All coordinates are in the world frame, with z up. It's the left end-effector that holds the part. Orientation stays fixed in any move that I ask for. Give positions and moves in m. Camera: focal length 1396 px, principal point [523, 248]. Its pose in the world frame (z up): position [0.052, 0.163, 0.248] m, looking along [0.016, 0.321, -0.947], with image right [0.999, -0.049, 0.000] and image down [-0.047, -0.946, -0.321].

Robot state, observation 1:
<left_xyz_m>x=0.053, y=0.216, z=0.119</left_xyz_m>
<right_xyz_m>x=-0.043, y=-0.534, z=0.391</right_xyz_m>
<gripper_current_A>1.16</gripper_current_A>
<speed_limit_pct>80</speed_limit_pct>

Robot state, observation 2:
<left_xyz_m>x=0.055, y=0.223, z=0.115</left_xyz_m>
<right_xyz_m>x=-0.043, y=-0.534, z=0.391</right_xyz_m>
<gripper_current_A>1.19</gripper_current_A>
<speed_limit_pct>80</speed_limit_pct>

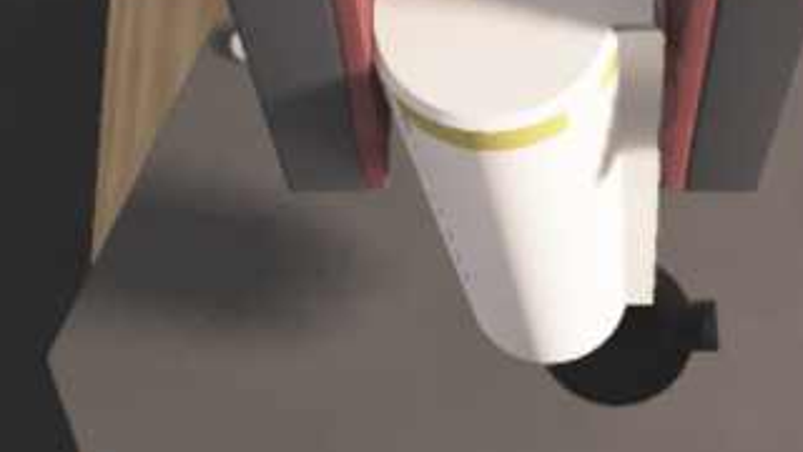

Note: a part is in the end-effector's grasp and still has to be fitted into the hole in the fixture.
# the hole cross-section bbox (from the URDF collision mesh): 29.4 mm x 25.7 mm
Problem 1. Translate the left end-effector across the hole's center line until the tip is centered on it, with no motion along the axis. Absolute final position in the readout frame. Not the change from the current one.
x=0.066, y=0.222, z=0.115
